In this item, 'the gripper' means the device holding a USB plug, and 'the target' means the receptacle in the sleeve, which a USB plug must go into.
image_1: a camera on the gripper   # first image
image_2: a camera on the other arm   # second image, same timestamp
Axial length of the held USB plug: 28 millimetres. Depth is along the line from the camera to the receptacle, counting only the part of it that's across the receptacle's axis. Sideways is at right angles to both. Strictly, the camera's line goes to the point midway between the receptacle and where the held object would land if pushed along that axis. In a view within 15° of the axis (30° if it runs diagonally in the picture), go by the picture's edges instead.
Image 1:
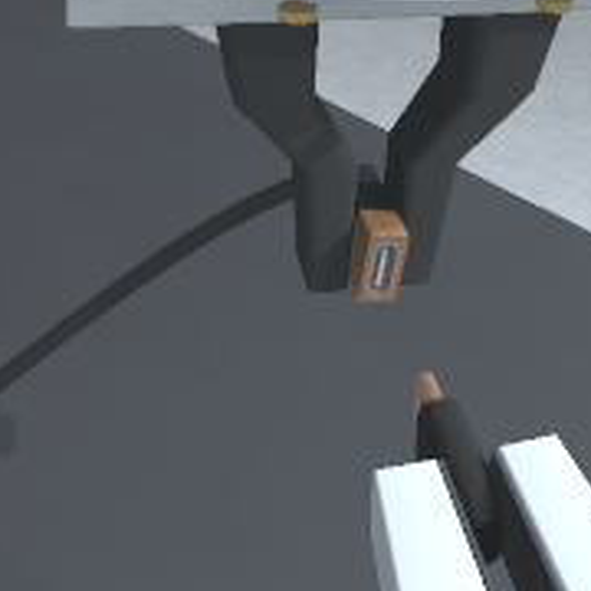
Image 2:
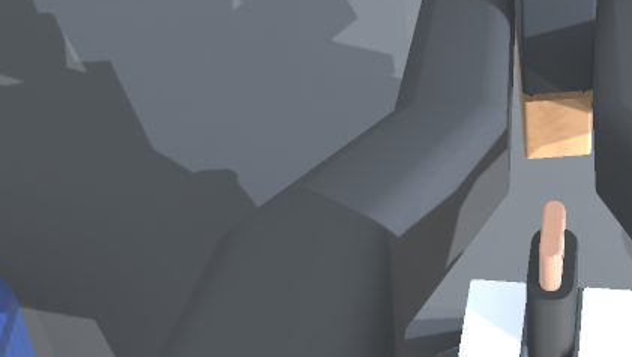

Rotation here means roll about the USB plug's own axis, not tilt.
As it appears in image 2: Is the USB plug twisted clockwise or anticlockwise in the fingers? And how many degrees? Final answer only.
0°
